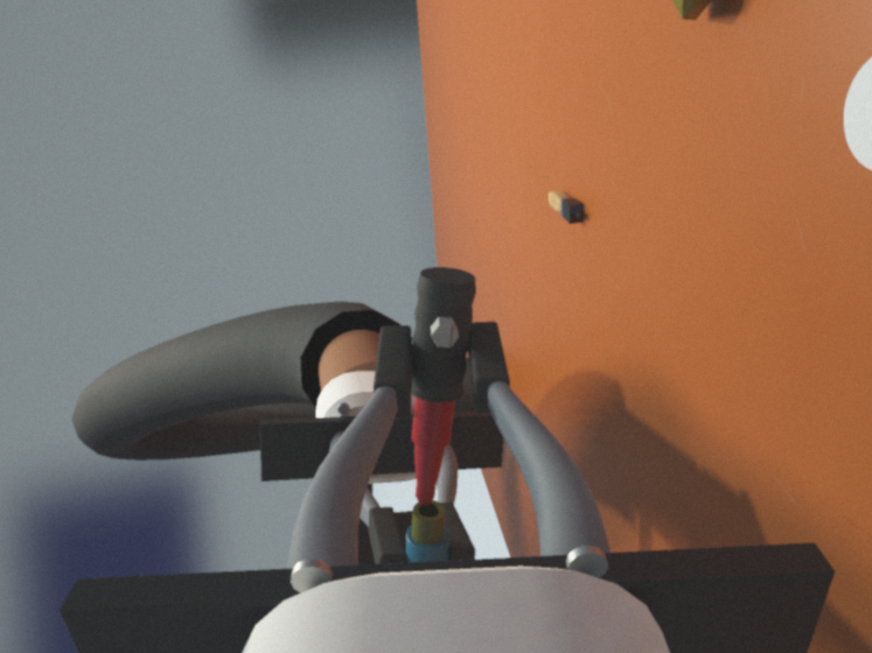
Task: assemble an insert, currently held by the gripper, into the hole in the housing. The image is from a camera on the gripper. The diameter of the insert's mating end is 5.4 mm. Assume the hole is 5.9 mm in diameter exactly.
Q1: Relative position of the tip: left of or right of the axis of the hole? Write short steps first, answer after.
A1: Tip at (424, 501), hole at (429, 510)
Gap along the axis ≈ 1.8 mm
Pushed straight in, it lands at (424, 506)
Its miss has a component of 4.9 px left
Scale that way ≈ 3.68 px/mm
Offset = 4.9 / 3.68 = 1.3 mm
Final answer: left

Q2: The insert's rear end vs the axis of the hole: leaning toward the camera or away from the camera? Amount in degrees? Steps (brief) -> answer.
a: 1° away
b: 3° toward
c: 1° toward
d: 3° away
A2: Tip at (424, 501)
50 mm back along its center line: (442, 331)
If it were straight, that would be at (431, 334)
The difference has a component of 3.9 px away from the camera
At about 1.73 px/mm, that's 3.9 / 1.73 = 2.3 mm
Its rear end leans asin(2.3 / 50) = 3° that way, so its tip points toward the camera
Final answer: d

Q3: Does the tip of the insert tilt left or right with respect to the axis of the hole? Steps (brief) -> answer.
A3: Tip at (424, 501)
50 mm back along its center line: (442, 331)
If it were straight, that would be at (431, 334)
The difference has a component of 10.9 px right
At about 4.15 px/mm, that's 10.9 / 4.15 = 2.6 mm
Its rear end leans asin(2.6 / 50) = 3° that way, so its tip points left
Final answer: left

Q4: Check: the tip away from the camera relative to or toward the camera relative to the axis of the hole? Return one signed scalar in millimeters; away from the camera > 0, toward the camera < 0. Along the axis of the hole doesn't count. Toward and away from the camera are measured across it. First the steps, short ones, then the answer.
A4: Tip at (424, 501), hole at (429, 510)
Gap along the axis ≈ 1.8 mm
Pushed straight in, it lands at (424, 506)
Its miss has a component of 3.4 px away from the camera
Scale that way ≈ 2.42 px/mm
Offset = 3.4 / 2.42 = 1.4 mm
Final answer: 1.4

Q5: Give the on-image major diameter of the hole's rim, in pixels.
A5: 22 px

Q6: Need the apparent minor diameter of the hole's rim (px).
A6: 14 px

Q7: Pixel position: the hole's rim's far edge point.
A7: (429, 502)

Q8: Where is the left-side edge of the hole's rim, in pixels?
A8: (418, 509)

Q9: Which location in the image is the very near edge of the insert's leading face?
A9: (424, 505)

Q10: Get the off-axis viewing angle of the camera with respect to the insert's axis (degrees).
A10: 54°

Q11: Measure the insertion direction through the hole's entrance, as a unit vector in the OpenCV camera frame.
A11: [-0.05, 0.90, 0.43]

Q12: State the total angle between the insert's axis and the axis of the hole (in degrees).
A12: 4°
